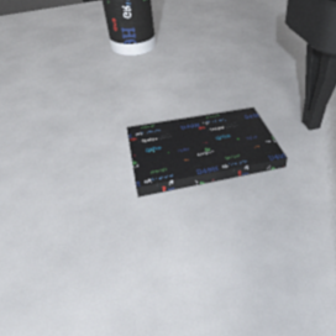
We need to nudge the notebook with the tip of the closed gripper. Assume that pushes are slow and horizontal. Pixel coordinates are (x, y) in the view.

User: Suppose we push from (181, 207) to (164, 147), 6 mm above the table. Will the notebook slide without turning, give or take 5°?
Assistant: No
